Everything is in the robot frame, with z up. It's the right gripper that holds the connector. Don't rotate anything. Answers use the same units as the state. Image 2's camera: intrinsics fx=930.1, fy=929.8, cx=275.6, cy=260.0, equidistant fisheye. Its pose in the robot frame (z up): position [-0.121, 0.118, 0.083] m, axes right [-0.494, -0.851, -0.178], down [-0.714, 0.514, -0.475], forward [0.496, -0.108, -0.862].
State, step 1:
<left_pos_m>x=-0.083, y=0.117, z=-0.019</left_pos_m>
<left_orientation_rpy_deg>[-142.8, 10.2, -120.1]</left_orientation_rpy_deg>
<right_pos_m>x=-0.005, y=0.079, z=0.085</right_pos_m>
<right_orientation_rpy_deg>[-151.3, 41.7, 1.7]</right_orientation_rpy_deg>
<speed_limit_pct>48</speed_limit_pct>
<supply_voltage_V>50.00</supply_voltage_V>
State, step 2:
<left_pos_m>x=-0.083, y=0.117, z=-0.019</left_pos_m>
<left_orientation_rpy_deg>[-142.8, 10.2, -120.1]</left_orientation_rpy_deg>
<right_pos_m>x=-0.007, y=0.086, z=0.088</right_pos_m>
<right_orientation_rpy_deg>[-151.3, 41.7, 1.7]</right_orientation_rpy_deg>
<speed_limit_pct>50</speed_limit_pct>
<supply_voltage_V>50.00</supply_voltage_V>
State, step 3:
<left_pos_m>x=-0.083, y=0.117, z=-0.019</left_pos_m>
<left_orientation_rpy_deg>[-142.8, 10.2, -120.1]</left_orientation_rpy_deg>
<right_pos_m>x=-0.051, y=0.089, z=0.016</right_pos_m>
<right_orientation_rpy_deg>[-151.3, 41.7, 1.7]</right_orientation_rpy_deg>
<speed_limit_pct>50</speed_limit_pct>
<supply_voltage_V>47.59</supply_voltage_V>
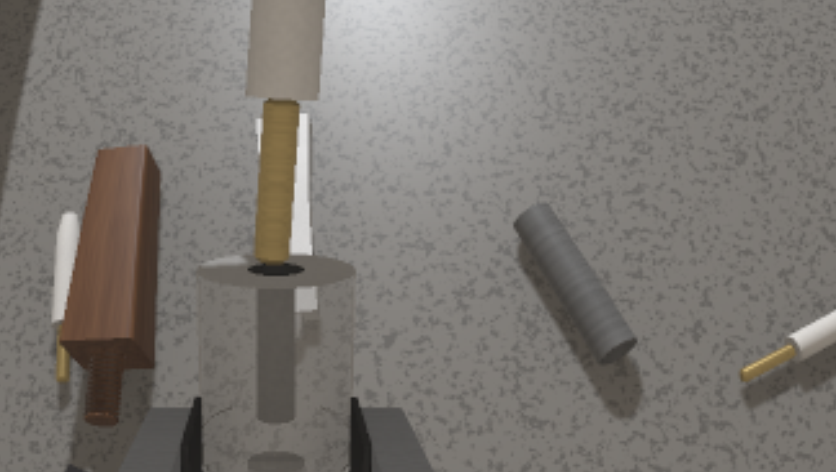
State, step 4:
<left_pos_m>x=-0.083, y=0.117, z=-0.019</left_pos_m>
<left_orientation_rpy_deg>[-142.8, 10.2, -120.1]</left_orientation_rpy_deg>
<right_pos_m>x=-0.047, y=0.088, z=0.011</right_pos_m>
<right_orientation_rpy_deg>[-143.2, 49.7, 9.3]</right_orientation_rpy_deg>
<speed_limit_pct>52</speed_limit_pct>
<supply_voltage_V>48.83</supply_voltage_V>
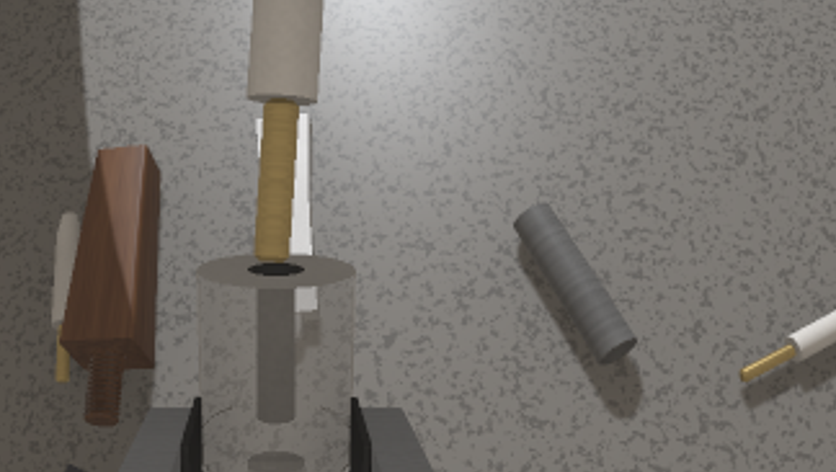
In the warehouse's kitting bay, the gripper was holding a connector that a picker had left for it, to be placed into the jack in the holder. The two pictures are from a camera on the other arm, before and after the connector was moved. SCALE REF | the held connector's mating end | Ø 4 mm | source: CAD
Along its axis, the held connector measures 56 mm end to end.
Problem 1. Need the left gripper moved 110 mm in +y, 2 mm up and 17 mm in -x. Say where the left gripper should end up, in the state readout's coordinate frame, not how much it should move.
x=-0.100, y=0.227, z=-0.017
